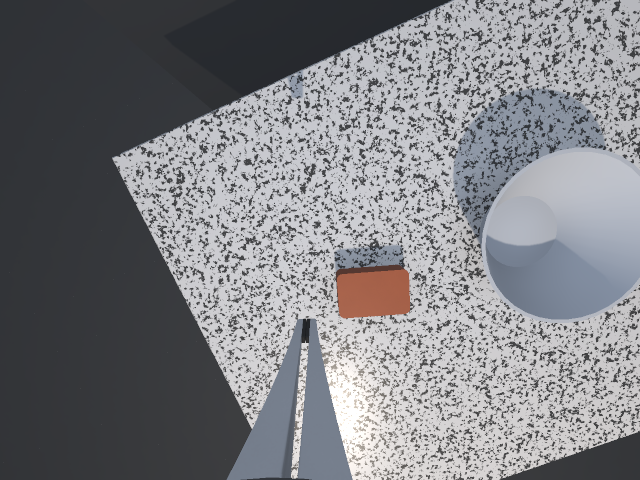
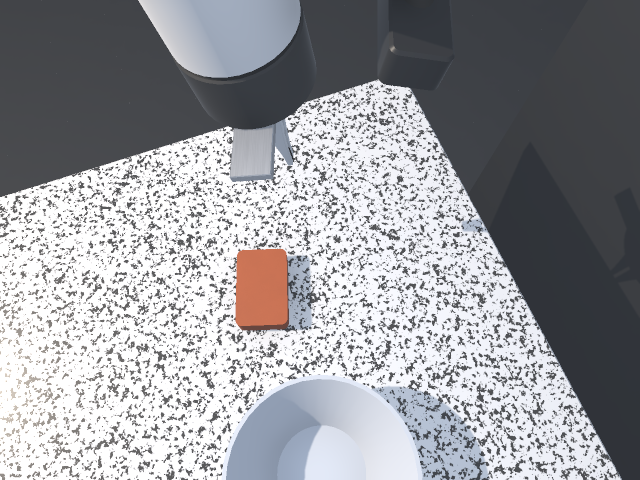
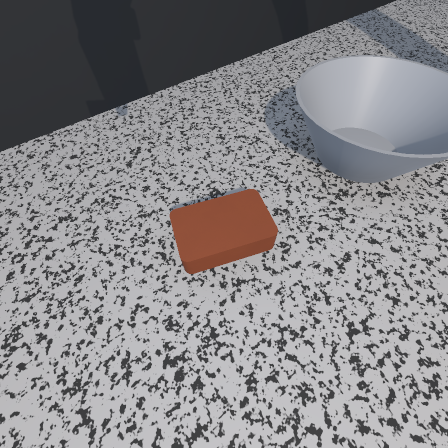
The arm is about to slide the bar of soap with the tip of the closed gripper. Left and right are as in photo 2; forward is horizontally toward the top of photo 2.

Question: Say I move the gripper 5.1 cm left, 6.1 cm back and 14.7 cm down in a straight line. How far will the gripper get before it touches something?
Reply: About 15.2 cm
